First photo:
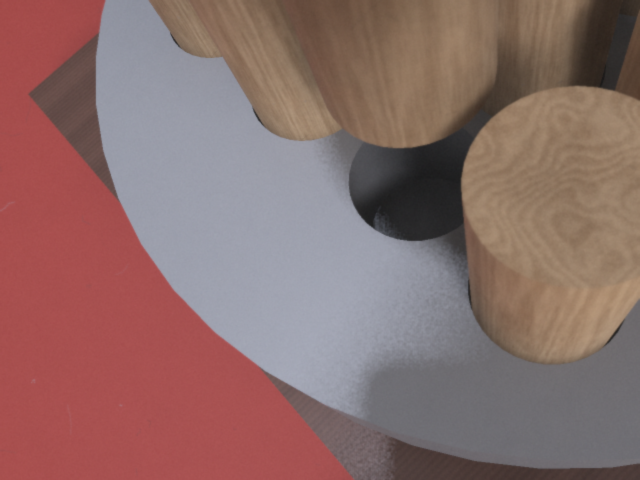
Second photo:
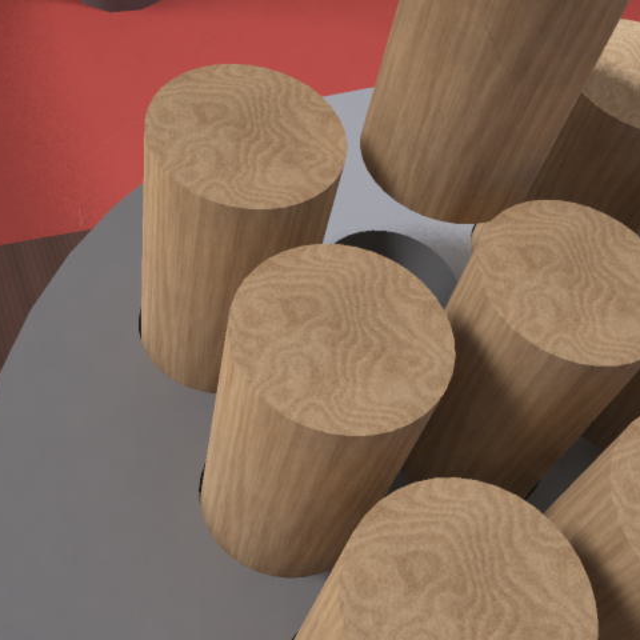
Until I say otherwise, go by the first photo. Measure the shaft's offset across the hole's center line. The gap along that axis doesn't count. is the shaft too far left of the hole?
no
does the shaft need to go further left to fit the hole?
yes
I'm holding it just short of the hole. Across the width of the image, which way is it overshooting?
To the right.
